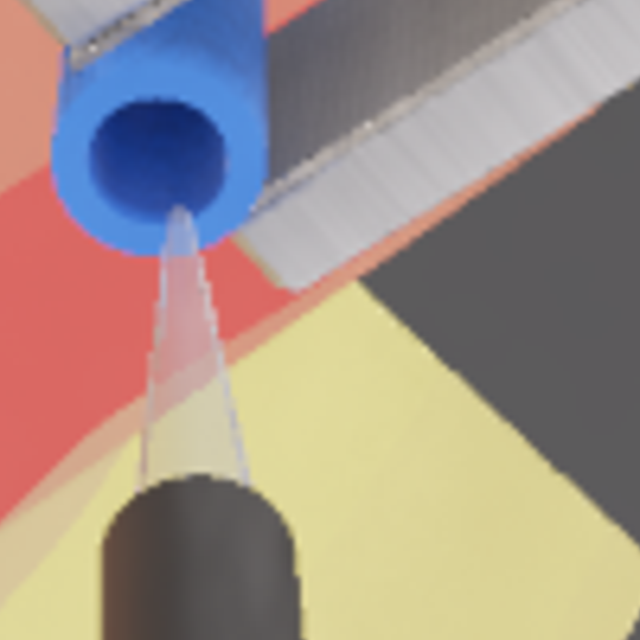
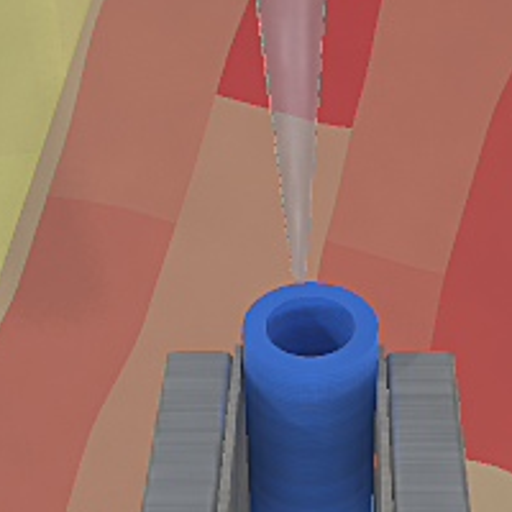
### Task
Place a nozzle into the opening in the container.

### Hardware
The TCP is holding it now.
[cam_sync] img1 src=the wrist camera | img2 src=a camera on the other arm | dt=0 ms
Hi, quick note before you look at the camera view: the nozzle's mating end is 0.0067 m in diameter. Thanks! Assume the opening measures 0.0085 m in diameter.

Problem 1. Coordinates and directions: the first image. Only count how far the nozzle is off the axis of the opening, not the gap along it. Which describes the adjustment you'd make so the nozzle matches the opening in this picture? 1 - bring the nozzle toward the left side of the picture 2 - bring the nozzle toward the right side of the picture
1
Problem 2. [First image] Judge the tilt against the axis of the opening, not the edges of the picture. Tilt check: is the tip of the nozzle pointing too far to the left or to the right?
left
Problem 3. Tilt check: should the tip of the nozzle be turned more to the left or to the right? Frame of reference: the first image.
right
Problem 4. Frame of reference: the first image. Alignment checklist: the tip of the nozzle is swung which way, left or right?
left
